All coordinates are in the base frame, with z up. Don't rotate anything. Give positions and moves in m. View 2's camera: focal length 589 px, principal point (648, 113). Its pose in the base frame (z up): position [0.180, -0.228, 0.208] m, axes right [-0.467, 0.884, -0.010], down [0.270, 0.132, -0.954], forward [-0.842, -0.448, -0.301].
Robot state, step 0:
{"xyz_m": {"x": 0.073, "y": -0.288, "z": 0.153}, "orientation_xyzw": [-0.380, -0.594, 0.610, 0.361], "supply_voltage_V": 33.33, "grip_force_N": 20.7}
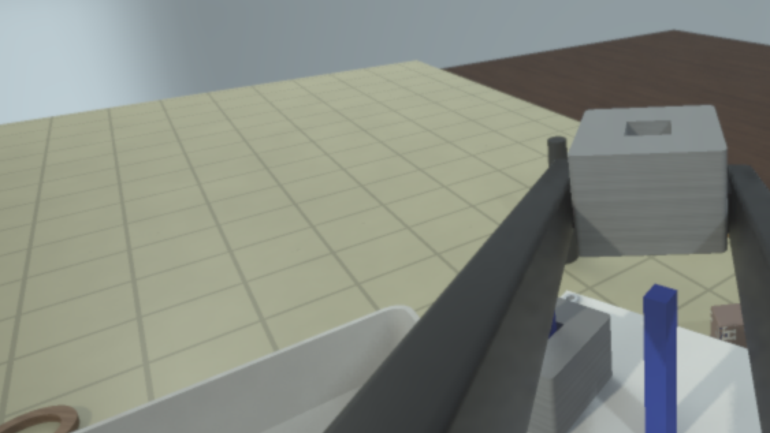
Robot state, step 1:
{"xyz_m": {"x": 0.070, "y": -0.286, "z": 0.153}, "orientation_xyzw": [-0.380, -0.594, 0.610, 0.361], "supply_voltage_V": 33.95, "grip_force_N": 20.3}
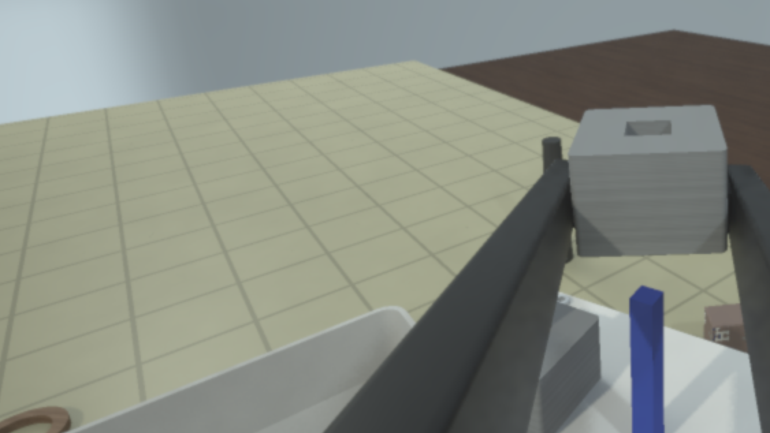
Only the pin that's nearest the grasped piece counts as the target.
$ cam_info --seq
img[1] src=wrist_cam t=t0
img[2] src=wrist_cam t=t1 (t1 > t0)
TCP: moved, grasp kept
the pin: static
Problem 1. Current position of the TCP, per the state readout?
{"x": 0.070, "y": -0.286, "z": 0.153}
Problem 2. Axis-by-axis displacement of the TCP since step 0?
{"x": -0.003, "y": 0.002, "z": 0.000}
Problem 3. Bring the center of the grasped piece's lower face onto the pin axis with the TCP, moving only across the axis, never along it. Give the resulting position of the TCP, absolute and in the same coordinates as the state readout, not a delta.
{"x": 0.064, "y": -0.291, "z": 0.153}
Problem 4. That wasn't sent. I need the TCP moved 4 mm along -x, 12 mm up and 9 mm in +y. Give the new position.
{"x": 0.066, "y": -0.277, "z": 0.165}
